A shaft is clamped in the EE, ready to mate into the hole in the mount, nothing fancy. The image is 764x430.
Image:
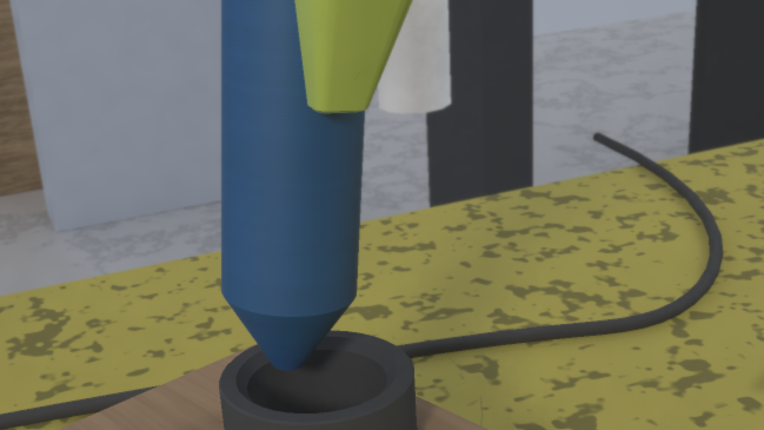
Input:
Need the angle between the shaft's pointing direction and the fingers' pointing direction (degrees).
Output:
1°
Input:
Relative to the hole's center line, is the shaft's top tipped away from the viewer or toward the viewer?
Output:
away
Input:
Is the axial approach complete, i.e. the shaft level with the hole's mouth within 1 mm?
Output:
yes
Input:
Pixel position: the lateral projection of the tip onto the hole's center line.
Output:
(315, 370)
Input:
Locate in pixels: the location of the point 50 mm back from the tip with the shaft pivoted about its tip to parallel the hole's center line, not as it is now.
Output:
(263, 116)
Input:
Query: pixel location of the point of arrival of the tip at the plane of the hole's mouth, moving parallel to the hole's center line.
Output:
(287, 366)
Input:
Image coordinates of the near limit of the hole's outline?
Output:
(320, 407)
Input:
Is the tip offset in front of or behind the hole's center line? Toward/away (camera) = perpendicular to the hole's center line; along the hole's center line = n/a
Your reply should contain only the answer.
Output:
behind
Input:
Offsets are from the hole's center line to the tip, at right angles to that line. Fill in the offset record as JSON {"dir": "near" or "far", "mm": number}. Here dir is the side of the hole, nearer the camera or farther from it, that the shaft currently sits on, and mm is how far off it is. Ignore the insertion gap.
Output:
{"dir": "far", "mm": 3.7}
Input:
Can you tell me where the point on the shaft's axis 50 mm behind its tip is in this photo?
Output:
(293, 113)
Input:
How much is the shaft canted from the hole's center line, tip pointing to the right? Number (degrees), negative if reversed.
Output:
-6
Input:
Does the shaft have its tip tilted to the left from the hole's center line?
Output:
yes
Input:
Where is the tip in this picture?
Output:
(287, 364)
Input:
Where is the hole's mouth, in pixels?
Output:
(316, 372)
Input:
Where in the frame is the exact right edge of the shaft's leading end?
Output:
(302, 364)
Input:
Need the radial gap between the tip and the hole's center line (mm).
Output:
6.6 mm
